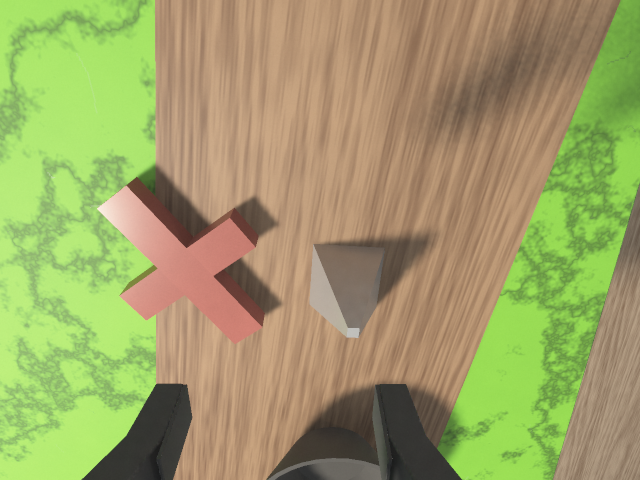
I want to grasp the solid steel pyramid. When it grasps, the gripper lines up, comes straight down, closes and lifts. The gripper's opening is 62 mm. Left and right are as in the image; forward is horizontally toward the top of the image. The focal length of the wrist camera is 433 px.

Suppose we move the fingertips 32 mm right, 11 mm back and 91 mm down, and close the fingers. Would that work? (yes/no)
no

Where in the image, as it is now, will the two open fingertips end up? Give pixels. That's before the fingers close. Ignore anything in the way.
[295, 284] and [410, 284]

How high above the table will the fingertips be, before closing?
37 mm

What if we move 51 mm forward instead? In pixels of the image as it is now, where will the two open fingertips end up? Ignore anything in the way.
[166, 268] and [383, 270]

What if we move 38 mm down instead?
[212, 330] and [361, 331]

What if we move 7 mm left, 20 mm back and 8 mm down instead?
[185, 423] and [350, 423]

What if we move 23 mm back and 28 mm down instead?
[214, 388] and [362, 388]

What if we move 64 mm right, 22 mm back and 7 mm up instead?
[377, 460] and [554, 459]

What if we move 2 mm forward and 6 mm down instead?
[193, 384] and [371, 384]

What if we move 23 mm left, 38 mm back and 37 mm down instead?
[170, 400] and [307, 400]
